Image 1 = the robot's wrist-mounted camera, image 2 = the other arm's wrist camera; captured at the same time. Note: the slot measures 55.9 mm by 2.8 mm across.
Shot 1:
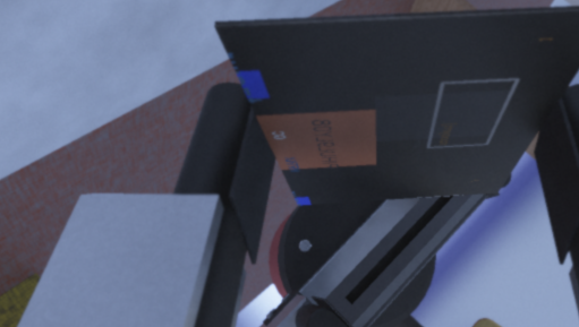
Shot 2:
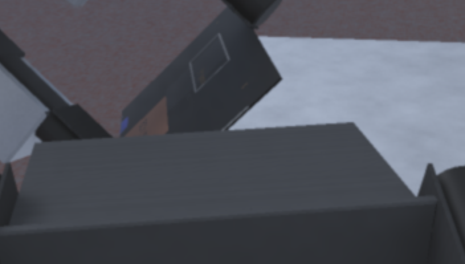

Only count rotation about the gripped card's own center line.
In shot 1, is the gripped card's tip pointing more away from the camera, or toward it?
Away
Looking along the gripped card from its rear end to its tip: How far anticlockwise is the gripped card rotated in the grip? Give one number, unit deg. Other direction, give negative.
4
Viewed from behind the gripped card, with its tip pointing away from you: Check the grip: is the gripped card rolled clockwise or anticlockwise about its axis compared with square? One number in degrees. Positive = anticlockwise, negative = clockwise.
4
